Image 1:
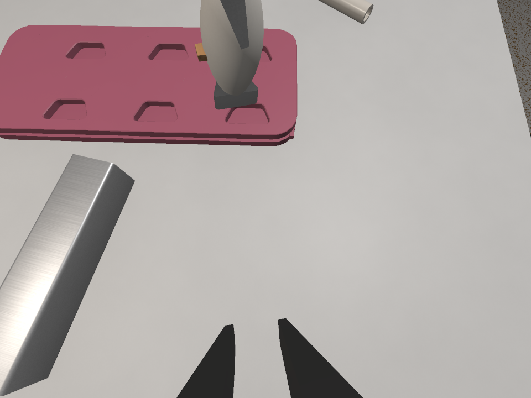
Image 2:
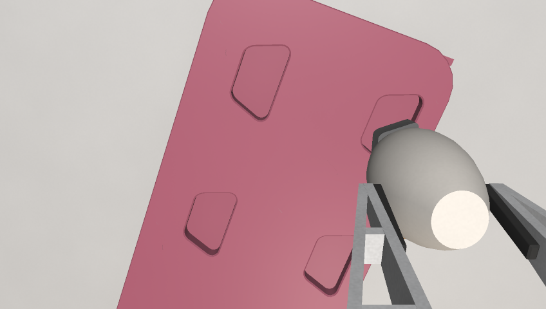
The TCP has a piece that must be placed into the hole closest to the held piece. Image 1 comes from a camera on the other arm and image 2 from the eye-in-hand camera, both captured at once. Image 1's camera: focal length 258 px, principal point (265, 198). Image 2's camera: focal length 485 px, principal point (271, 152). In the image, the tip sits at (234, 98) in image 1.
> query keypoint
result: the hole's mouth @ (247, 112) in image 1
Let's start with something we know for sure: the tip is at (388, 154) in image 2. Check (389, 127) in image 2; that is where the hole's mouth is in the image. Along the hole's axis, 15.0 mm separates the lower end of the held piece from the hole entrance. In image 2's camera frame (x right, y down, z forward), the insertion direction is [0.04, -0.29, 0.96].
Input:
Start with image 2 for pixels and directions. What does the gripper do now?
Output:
Tilt the piece's back end 6° toward the bottom of the picture, pivoting on its tip. Twist it 18° clockwise, as seen from its back end. Shift the piece 3 mm to the right and 8 mm toward the top of the picture. Then guide it straight in.

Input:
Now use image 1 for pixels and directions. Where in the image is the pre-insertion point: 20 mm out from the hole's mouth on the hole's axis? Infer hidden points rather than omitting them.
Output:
(245, 93)

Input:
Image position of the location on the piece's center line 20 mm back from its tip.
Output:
(233, 76)

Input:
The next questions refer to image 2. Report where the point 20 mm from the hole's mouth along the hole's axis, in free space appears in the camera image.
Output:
(399, 139)

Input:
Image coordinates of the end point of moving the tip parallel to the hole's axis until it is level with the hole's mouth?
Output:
(382, 144)

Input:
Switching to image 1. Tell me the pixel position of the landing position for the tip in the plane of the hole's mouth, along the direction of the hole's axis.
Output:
(237, 112)

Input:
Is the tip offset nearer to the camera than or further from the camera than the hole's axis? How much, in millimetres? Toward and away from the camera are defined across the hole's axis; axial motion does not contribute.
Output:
further, 1 mm

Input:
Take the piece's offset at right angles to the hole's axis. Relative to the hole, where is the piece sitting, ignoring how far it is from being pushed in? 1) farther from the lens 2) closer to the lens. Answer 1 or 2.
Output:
1

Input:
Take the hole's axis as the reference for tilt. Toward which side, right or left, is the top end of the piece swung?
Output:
right

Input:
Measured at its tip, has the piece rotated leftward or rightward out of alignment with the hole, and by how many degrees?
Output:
Leftward, 6°
